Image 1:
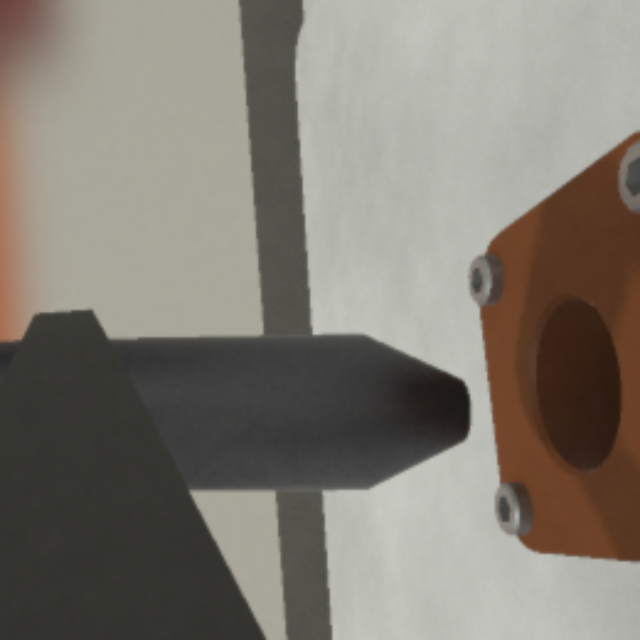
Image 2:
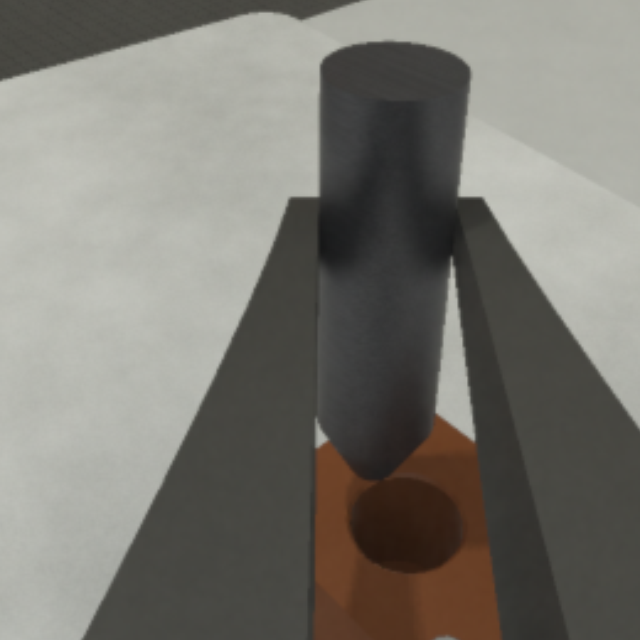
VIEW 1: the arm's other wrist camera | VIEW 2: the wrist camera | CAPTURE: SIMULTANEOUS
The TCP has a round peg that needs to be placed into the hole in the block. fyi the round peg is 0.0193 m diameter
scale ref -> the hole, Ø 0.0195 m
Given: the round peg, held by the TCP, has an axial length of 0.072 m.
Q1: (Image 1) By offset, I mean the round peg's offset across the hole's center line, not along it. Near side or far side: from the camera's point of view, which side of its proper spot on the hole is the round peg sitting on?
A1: Far side
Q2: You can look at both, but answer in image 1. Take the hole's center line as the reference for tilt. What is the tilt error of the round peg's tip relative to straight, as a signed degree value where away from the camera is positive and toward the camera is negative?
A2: -2°
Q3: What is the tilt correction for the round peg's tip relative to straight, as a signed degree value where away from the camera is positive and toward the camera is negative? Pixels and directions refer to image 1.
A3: +2°
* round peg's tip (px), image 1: (460, 410)
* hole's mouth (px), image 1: (570, 384)
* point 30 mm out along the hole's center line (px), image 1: (302, 397)
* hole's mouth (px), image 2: (406, 520)
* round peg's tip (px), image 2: (372, 463)
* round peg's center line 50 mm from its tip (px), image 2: (386, 213)
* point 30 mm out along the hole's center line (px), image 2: (417, 397)
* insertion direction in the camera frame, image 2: [0.00, 0.82, 0.57]
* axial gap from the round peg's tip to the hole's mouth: 9.8 mm
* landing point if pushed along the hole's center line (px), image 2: (370, 500)
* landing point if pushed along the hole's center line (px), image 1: (543, 406)
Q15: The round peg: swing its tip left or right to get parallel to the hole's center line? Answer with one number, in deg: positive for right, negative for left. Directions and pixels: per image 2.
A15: 0
